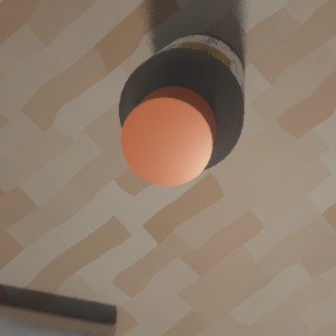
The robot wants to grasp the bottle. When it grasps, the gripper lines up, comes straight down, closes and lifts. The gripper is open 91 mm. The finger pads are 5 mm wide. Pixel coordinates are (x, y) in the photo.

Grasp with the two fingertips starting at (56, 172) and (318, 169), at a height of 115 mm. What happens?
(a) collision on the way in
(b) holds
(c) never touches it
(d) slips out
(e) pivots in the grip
d
